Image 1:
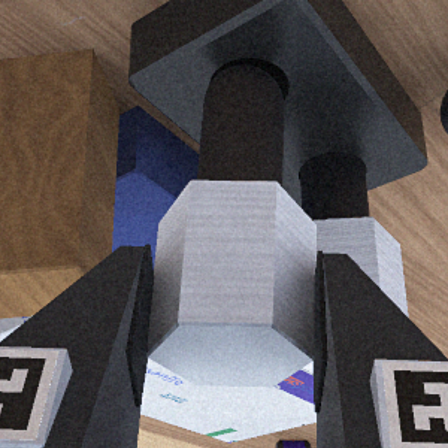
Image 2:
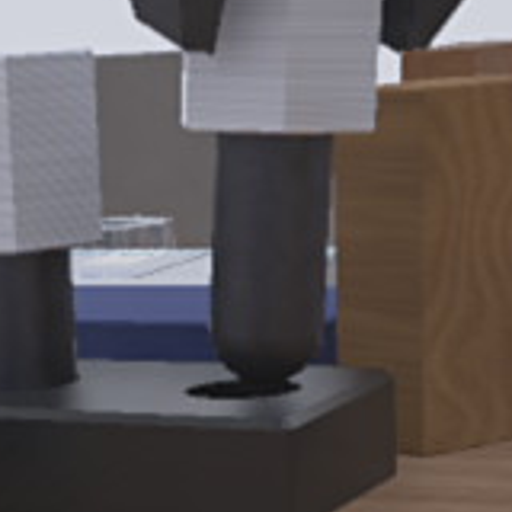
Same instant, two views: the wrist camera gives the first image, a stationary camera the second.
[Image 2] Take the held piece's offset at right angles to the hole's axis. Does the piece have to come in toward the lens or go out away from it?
out
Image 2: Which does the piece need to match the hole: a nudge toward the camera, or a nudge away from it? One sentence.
It needs a nudge away from the camera.
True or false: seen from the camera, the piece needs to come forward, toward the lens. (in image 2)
False
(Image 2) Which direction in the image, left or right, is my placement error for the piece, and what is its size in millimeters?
Right, 3.3 mm
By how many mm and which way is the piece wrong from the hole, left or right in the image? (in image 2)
3.3 mm right
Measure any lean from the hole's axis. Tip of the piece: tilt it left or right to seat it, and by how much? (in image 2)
Right by 4°
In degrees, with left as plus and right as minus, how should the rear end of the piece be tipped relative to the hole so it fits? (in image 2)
+4°
